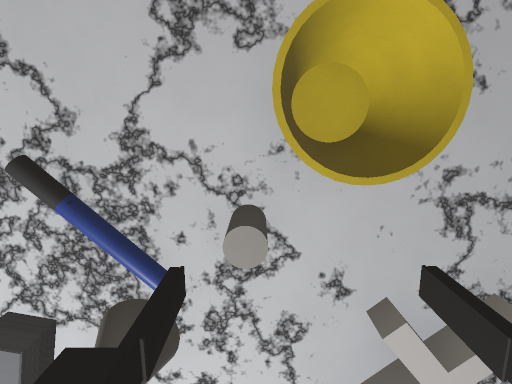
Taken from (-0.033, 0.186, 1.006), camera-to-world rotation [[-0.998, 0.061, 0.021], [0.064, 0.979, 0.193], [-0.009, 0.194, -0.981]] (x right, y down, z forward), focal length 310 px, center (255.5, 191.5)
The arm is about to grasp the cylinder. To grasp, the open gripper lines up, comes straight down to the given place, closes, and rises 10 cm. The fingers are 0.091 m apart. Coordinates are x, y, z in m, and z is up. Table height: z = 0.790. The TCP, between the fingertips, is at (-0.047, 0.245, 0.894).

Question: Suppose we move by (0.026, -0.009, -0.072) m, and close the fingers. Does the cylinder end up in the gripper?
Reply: No.

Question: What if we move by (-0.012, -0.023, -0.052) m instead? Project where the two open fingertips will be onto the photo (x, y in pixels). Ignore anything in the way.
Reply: (224, 194) and (393, 193)

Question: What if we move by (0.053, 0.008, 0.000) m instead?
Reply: (56, 306) and (284, 305)
